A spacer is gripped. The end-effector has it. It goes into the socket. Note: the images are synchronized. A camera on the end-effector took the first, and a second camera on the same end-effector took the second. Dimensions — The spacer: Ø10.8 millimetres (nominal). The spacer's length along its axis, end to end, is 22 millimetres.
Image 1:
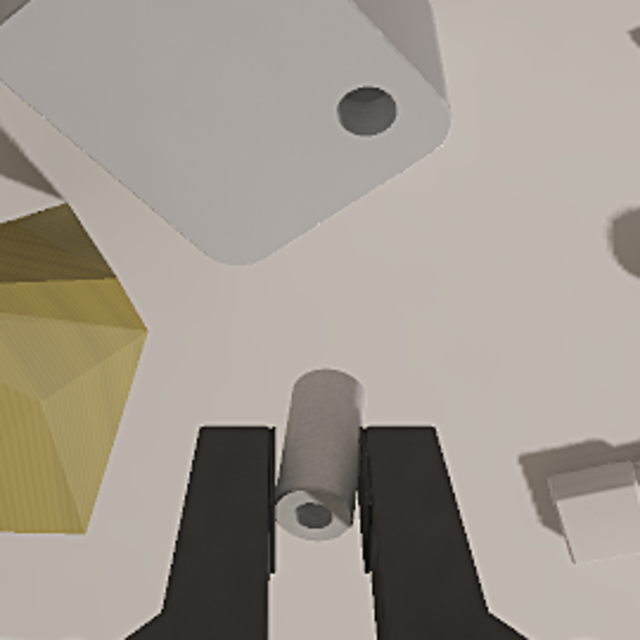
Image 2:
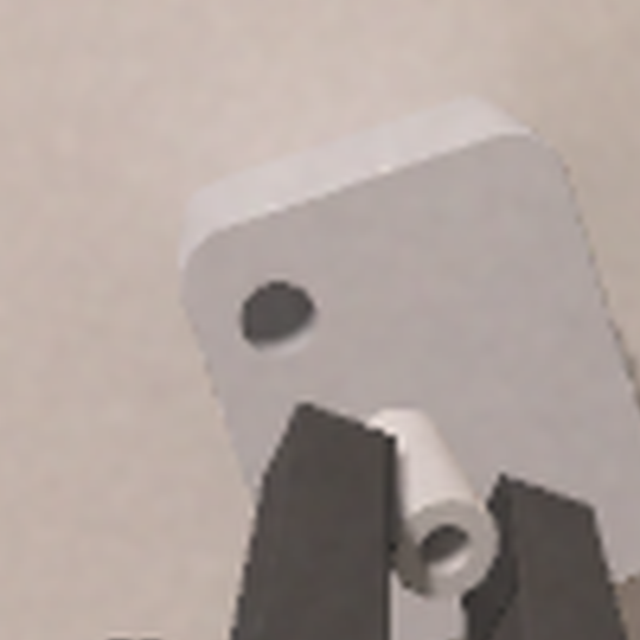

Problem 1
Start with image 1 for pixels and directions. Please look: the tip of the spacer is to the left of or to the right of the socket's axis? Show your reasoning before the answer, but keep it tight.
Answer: Tip at (329, 396), socket at (366, 111)
Gap along the axis ≈ 64.3 mm
Pushed straight in, it lands at (319, 134)
Its miss has a component of 48.5 px to the left
Scale that way ≈ 5.46 px/mm
Offset = 48.5 / 5.46 = 8.9 mm
Answer: Left
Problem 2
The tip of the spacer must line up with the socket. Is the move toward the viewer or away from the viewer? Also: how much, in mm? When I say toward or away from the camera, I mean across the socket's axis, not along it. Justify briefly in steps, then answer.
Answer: Image 1: tip at (329, 396), socket at (366, 111)
Image 2: tip at (396, 455), socket at (278, 319)
Let g be the gap along the axis, d the offset away from image 1's camera, and s the offset to the right in image 1
s ≈ -8.9 mm
In image 1 it looks 40.6 mm out along the axis: 0.58 g + 0.81 d + 0.03 s = 40.6
In image 2 it looks 16.7 mm out along the axis: 0.26 g - 0.86 d - 0.44 s = 16.7
Solving: g = 64.1 mm, d = 4.5 mm
Answer: Toward, 4.5 mm
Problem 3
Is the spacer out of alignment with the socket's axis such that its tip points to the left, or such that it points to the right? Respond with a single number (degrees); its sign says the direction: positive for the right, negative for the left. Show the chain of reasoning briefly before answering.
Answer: Tip at (329, 396)
20 mm back along its center line: (314, 503)
If it were straight, that would be at (333, 508)
The difference has a component of 18.1 px to the left
At about 7.51 px/mm, that's 18.1 / 7.51 = 2.4 mm
Its rear end leans asin(2.4 / 20) = 7° that way, so its tip points to the right
Answer: 7
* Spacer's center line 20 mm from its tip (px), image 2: (440, 539)
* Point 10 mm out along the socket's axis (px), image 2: (281, 337)
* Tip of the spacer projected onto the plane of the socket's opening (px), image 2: (346, 307)
